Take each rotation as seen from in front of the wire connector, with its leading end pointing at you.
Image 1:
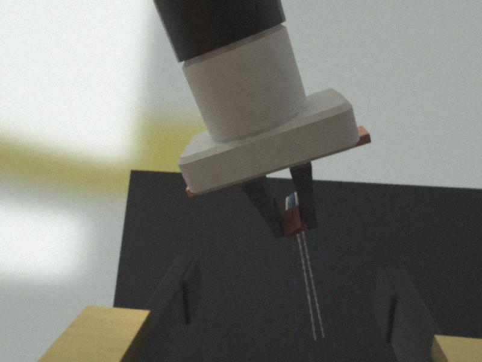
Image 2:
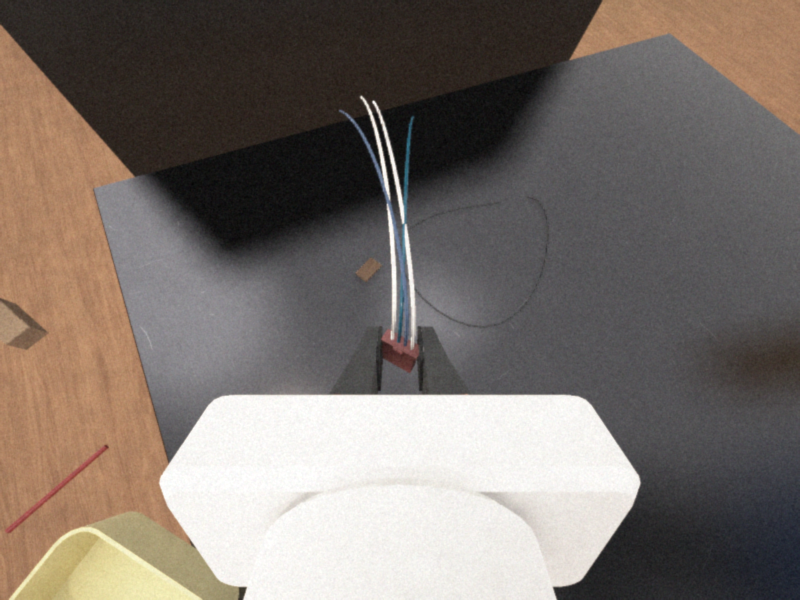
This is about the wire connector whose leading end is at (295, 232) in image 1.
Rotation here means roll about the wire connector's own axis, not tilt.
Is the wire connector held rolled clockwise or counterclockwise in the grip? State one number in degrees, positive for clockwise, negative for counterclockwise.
-29
